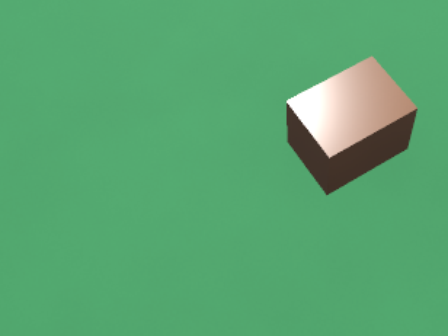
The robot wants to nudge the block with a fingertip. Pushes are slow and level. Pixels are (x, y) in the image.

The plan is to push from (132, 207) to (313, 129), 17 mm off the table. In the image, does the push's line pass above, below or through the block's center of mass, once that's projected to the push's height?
Through it

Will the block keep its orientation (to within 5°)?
Yes
